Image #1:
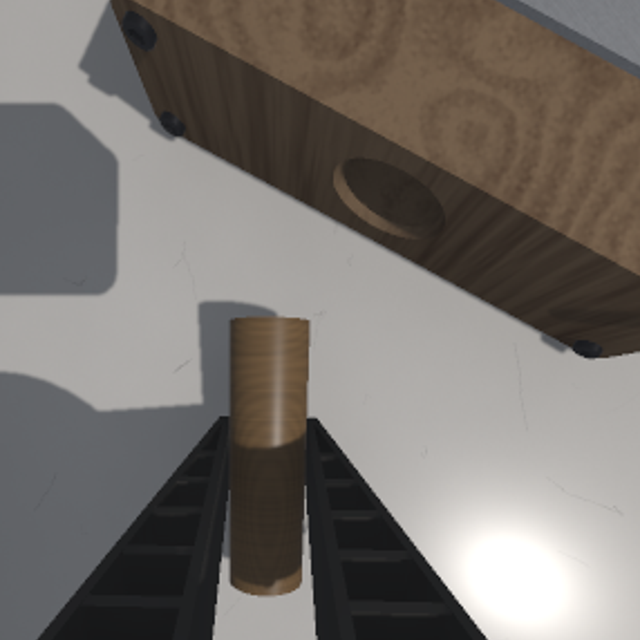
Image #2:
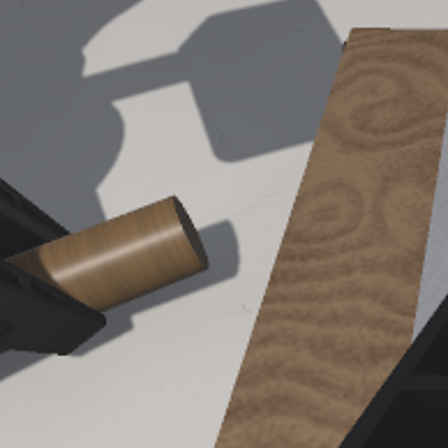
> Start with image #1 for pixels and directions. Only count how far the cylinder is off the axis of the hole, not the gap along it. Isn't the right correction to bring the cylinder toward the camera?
Yes

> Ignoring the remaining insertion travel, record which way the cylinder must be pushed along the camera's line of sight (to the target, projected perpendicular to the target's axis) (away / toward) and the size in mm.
Toward, 6.2 mm

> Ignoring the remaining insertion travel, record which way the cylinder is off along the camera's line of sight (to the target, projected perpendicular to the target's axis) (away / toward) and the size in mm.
Away, 6.2 mm

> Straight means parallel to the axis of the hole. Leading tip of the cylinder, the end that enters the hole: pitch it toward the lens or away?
Away

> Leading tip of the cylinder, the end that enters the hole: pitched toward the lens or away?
Toward the lens

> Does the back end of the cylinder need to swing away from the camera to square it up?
No

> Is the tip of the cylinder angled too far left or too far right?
Too far left

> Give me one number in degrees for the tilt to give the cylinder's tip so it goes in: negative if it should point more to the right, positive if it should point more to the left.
-27°

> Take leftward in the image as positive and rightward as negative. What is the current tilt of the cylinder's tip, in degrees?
27°

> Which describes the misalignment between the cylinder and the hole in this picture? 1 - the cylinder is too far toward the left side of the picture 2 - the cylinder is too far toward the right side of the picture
1

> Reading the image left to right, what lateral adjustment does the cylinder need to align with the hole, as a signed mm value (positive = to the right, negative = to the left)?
+10.1 mm

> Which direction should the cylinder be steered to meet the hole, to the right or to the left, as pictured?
It should be steered to the right.
